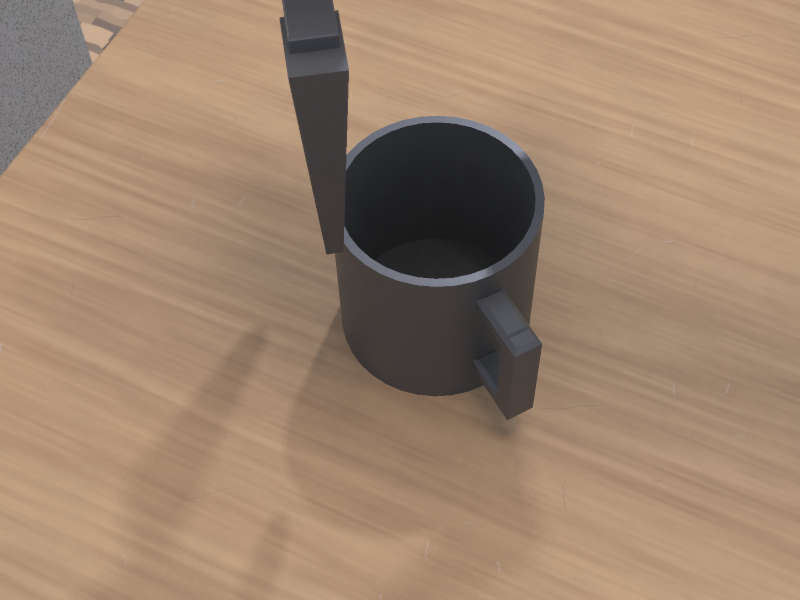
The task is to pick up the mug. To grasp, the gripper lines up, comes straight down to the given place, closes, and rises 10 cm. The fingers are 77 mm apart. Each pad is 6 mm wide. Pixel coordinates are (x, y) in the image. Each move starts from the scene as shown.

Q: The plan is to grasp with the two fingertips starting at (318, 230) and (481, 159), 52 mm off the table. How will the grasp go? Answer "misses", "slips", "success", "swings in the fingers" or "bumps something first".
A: slips

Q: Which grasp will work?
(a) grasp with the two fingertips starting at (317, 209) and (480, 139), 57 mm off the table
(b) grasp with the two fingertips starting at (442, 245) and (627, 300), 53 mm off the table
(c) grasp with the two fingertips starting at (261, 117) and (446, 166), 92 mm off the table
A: (b)

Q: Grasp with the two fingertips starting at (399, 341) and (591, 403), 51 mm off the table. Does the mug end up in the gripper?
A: No

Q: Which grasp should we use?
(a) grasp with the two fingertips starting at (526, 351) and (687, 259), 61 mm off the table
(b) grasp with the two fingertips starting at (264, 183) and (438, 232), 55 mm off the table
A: (b)

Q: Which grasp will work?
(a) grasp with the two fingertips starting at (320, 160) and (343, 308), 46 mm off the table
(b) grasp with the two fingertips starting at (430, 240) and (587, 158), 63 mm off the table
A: (b)

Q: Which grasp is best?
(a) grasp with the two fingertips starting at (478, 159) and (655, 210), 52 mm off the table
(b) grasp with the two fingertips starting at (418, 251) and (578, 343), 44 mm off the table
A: (b)
